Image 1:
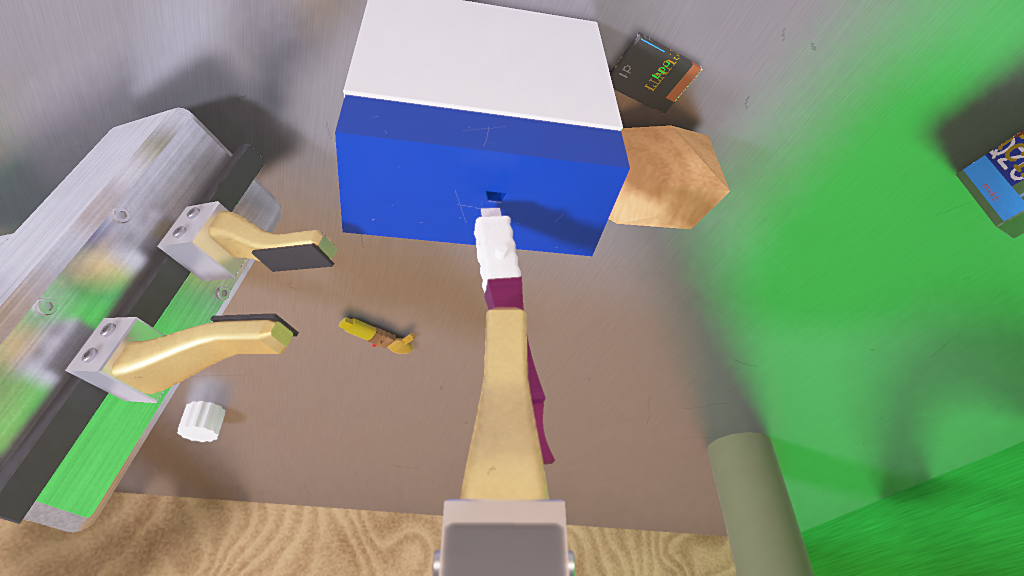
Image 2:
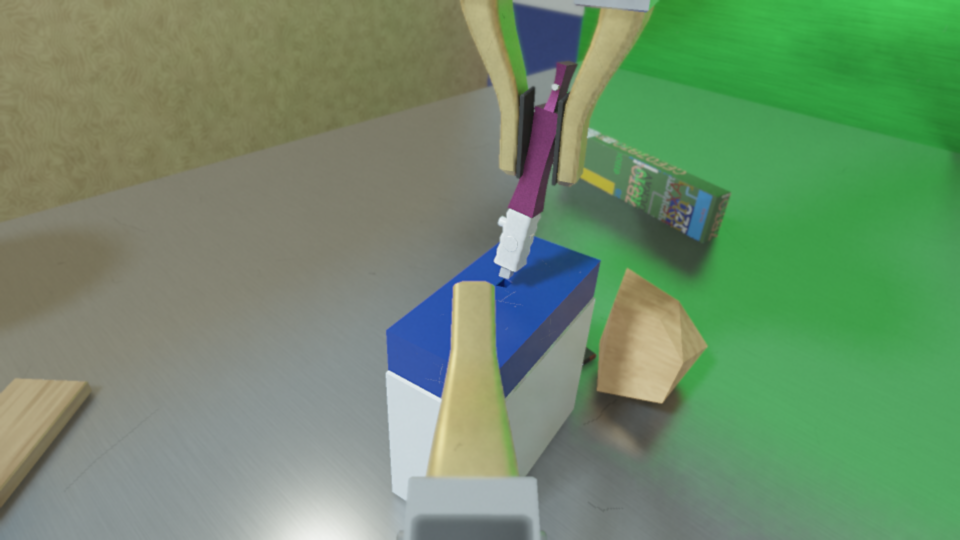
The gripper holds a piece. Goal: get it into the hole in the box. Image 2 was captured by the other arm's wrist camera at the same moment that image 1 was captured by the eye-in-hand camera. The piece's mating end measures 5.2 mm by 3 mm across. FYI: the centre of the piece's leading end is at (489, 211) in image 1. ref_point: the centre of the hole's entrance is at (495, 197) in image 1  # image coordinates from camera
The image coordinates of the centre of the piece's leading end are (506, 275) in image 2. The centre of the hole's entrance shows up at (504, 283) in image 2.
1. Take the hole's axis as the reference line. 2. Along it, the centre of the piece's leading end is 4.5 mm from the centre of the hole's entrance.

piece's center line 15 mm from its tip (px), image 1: (497, 257)
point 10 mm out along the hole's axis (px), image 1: (496, 223)
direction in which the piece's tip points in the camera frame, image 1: [-0.16, -0.85, 0.51]
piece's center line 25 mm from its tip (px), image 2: (526, 206)
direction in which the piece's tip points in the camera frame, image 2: [-0.22, 0.84, 0.49]
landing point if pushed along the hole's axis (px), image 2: (505, 286)
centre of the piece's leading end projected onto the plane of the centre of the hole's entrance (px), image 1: (489, 200)
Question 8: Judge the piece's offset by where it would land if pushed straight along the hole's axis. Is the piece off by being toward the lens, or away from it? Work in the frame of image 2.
Toward the lens, 1.9 mm.
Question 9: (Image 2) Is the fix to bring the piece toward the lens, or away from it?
Away from the lens, 1.9 mm.
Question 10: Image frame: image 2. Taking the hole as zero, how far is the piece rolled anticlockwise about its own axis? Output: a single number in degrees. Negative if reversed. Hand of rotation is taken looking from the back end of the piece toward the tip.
2.9
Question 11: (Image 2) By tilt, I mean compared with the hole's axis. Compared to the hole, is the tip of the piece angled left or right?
Left.
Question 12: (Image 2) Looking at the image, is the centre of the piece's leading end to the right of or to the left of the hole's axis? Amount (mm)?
0.4 mm right
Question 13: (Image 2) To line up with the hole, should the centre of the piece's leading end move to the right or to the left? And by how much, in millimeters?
0.4 mm left
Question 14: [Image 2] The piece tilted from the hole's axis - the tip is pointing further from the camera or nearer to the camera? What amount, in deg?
4.6 degrees nearer
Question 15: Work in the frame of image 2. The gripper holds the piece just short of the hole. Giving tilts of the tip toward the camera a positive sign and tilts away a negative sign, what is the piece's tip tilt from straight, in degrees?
+4.6°
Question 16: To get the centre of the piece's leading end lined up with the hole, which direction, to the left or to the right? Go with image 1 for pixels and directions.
right
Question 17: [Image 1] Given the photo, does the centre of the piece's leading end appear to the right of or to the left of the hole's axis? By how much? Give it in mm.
1.7 mm left
